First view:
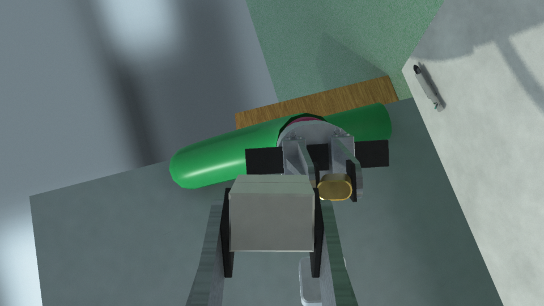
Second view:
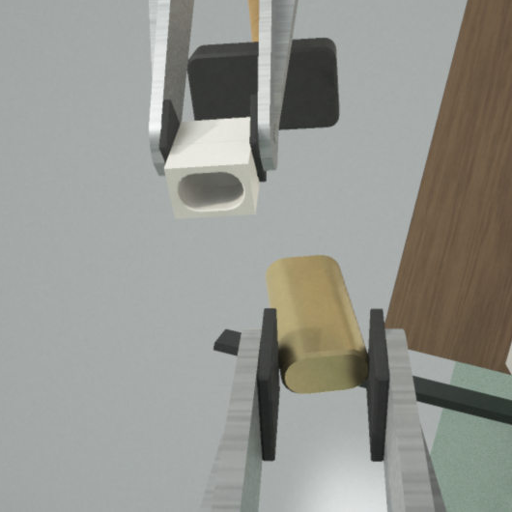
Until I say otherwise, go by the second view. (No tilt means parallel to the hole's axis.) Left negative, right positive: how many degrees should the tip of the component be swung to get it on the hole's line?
8°

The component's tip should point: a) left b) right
b

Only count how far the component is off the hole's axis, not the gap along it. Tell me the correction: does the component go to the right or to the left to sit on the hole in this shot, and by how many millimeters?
To the left, 25.0 millimeters

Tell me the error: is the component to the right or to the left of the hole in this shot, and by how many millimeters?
To the right, 25.0 millimeters

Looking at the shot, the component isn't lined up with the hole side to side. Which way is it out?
Right

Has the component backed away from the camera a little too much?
No

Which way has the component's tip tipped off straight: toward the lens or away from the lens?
Away from the lens, by 6°.

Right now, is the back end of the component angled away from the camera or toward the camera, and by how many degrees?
Toward the camera, 6 degrees

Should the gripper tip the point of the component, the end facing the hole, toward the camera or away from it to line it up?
Toward the camera

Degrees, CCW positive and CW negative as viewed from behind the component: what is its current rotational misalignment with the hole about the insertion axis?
-4°
